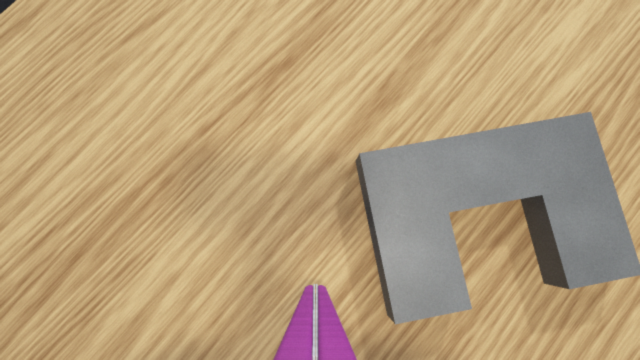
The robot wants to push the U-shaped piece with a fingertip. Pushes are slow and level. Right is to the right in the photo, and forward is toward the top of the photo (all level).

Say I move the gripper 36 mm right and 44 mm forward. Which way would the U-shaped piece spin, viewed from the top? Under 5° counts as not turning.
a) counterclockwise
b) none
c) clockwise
c

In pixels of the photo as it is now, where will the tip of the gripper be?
[407, 172]

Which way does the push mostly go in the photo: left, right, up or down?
up
